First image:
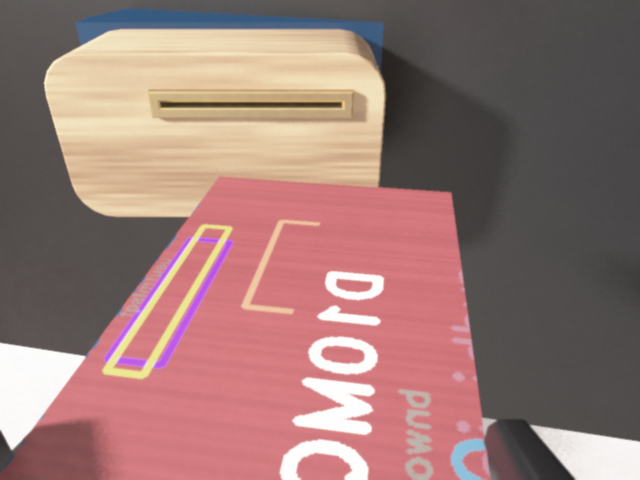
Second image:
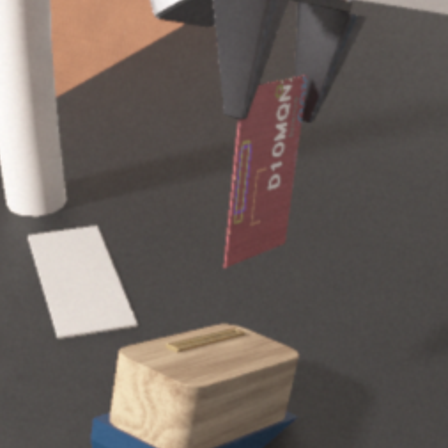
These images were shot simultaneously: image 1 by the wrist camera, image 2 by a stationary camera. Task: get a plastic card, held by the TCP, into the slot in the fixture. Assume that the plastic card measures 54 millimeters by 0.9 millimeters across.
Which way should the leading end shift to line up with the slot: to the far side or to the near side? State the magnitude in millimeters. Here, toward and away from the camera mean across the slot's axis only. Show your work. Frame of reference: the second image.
The second image: leading end at [255, 255], slot at [207, 337]
The first image: leading end at [331, 185], slot at [251, 105]
Let g be the gap along the axis, d the offset away from the second image's camera, and s the offset to the right in the second image
s ≈ 17.0 mm
In the second image it looks 46.9 mm out along the axis: 0.95 g + 0.31 d - 0.01 s = 46.9
In the first image it looks 9.8 mm out along the axis: 0.33 g - 0.79 d + 0.52 s = 9.8
Solving: g = 44.0 mm, d = 17.1 mm
Answer: near side, 17.1 mm
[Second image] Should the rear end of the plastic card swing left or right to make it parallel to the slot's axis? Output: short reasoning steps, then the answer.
Leading end at [255, 255]
50 mm back along its center line: [266, 158]
If it were straight, that would be at [275, 157]
The difference has a component of 7.8 px left
At about 1.98 px/mm, that's 7.8 / 1.98 = 3.9 mm
Its rear end leans asin(3.9 / 50) = 4° that way, so its leading end points right
Answer: right
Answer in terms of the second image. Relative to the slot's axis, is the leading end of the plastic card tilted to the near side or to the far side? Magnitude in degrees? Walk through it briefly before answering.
If it were straight, the plastic card would be seen about 77° from end-on
It's seen about 69° from end-on
Its rear end leans 77 - 69 = 8° to the near side, so its leading end points to the far side
Answer: far side, 8°
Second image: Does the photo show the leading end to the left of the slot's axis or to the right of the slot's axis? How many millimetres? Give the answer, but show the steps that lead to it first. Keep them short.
Leading end at [255, 255], slot at [207, 337]
Gap along the axis ≈ 43.9 mm
Pushed straight in, it lands at [239, 334]
Its miss has a component of 31.1 px right
Scale that way ≈ 1.84 px/mm
Offset = 31.1 / 1.84 = 16.9 mm
Answer: right, 16.9 mm
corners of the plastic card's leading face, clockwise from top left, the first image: [225, 176], [444, 191], [444, 195], [225, 179]
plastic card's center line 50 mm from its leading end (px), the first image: [286, 335]
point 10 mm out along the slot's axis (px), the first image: [247, 116]
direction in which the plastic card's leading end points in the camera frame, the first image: [0.15, -0.54, 0.83]
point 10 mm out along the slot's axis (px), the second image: [210, 319]
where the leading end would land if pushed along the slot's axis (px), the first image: [328, 121]
